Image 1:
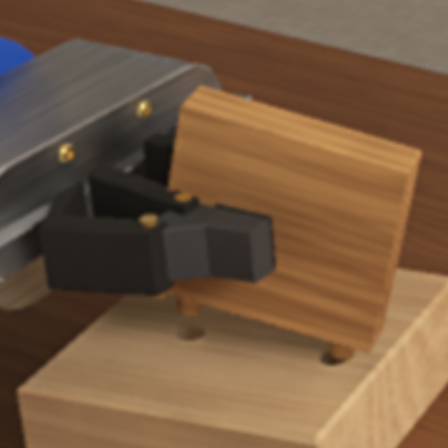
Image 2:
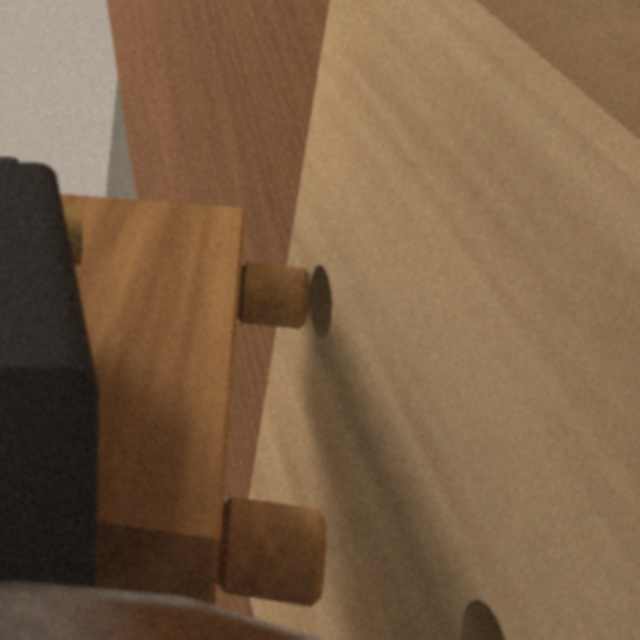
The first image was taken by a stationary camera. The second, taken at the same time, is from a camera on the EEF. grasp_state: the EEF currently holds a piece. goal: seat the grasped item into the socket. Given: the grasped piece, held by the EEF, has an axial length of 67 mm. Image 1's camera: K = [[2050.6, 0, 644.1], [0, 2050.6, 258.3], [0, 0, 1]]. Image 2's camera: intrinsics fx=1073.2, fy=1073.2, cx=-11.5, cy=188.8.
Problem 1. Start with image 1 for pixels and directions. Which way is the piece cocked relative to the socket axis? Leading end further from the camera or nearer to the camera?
further

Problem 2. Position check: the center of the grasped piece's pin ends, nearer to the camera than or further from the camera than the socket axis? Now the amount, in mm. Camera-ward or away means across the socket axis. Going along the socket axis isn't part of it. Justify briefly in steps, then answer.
Image 1: leading end at [264, 332], socket at [261, 345]
Image 2: leading end at [312, 401], socket at [386, 444]
Let g be the gap along the axis, d the offset away from image 1's camera, and s the offset to the right in image 1
s ≈ 1.3 mm
In image 1 it looks 3.8 mm out along the axis: 0.87 g + 0.49 d = 3.8
In image 2 it looks -3.9 mm across the axis (down is positive): 0.98 d - 0.22 s = -3.9
Solving: g = 6.4 mm, d = -3.7 mm
Answer: nearer, 3.7 mm

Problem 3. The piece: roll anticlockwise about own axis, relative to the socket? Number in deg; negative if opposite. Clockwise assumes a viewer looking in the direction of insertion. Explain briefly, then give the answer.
Across its leading end, its midline runs from [176, 306] to [353, 358]
Matched to the socket, that would run from [183, 299] to [347, 365]
So it's rolled about 9° anticlockwise
Answer: 9

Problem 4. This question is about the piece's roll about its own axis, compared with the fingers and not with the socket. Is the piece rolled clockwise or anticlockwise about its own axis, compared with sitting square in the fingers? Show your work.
Across its leading end, its midline runs from [176, 306] to [353, 358]
Square in the fingers, that would run from [190, 294] to [341, 370]
So it's rolled about 17° anticlockwise
Answer: anticlockwise
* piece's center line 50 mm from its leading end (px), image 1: [292, 181]
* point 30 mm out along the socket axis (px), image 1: [252, 254]
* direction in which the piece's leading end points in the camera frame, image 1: [-0.24, 0.85, 0.47]
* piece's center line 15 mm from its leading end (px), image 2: [154, 383]
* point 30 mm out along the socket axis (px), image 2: [66, 444]
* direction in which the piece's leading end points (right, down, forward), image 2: [0.97, 0.08, -0.23]
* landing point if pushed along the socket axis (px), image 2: [381, 401]
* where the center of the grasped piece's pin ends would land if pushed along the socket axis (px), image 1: [266, 351]

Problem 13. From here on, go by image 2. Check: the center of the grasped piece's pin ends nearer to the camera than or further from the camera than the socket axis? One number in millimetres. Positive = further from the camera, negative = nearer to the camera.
0.5
